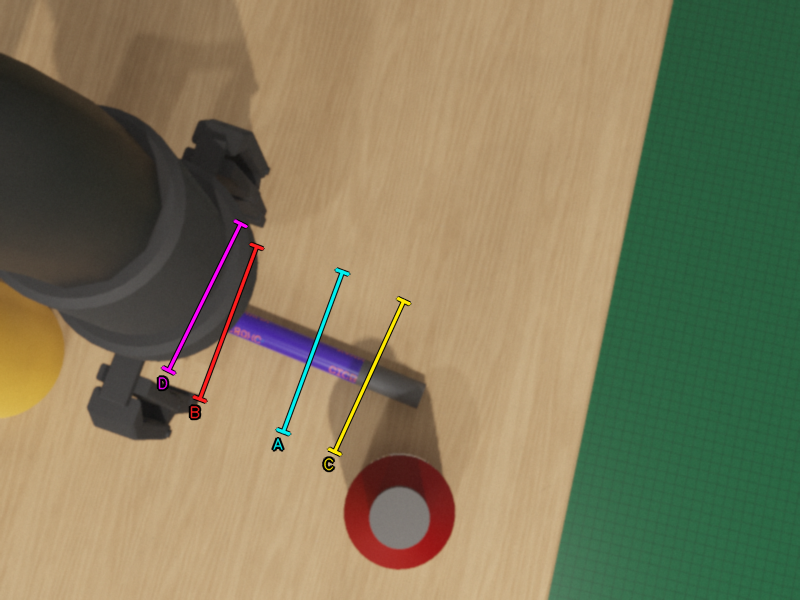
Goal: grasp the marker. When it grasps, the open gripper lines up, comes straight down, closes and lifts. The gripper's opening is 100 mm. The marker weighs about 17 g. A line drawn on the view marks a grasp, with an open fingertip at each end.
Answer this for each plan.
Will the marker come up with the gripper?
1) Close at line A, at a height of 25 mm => No.
